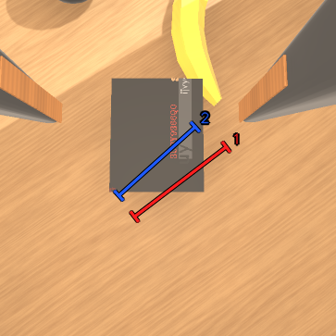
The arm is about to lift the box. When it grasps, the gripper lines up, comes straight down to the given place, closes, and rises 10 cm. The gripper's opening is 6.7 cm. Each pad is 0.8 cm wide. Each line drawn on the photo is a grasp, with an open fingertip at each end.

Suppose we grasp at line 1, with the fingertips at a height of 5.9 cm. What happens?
It slips out as the fingers close.
